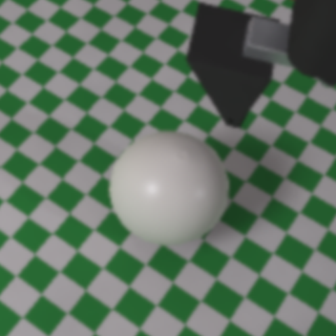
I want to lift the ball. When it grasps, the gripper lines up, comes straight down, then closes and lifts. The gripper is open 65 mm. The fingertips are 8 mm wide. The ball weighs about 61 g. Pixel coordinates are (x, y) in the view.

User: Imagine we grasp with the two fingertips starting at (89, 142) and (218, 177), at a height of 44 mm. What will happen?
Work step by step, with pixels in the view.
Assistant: Way in: a finger hits the ball at (221, 177).
Answer: A finger hits the ball on the way in.
